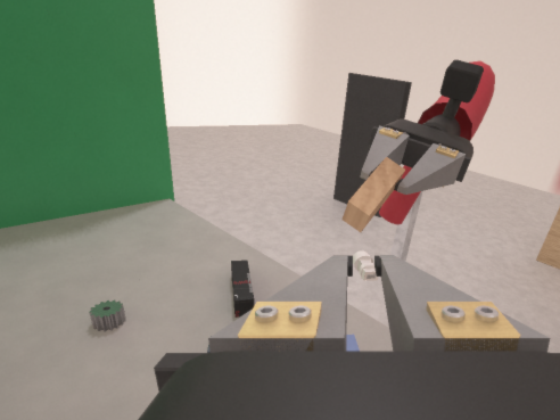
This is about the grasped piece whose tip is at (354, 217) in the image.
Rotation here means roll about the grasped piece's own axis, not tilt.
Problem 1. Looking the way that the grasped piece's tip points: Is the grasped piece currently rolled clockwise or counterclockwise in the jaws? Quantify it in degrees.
counterclockwise, 14.0°

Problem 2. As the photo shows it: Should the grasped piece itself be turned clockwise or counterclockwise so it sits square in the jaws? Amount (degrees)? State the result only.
counterclockwise, 14.0°

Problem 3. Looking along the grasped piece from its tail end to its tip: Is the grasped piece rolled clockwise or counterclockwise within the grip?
counterclockwise

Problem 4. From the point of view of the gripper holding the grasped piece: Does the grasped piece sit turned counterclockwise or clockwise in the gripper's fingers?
counterclockwise
